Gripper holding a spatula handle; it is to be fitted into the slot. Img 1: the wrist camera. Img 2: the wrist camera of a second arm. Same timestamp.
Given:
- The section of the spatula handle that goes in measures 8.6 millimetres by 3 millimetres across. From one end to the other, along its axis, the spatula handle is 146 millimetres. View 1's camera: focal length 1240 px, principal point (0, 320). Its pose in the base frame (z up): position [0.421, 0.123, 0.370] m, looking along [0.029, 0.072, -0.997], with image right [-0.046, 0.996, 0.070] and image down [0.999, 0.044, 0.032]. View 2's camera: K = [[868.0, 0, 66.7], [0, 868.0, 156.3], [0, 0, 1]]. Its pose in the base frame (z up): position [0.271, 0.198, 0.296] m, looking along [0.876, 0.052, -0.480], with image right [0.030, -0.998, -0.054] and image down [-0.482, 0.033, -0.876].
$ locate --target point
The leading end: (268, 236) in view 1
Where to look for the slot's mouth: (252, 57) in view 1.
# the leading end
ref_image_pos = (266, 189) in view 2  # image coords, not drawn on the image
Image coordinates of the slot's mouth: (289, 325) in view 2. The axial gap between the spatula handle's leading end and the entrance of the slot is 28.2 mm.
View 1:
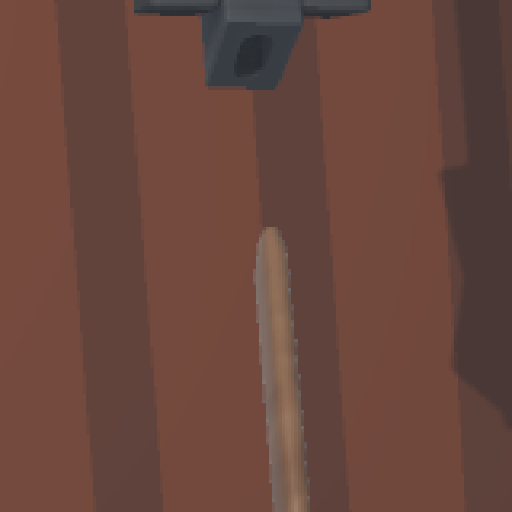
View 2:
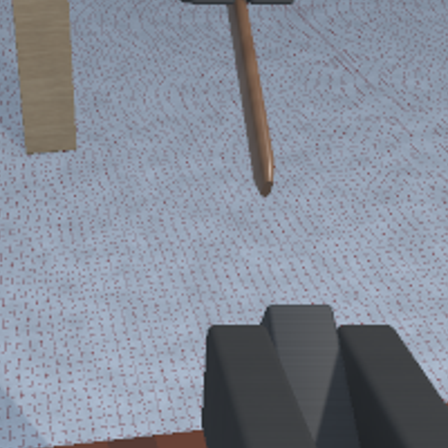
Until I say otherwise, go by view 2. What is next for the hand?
It's lined up and straight, so slide it straight in.
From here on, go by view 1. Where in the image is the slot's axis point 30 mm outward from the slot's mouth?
(269, 248)
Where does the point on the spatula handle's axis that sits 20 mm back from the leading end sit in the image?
(280, 378)
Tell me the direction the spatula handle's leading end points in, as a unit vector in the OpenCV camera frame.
[0.01, -0.92, 0.39]
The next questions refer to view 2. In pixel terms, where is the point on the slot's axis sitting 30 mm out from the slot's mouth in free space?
(265, 181)
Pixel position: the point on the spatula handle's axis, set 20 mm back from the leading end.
(253, 107)
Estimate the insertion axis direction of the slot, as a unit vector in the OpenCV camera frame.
[0.00, 0.81, -0.59]
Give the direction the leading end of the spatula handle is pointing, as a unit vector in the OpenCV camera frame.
[0.00, 0.81, -0.59]
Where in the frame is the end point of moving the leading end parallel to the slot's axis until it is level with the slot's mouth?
(289, 325)
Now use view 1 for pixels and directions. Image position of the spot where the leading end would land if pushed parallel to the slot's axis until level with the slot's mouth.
(252, 57)
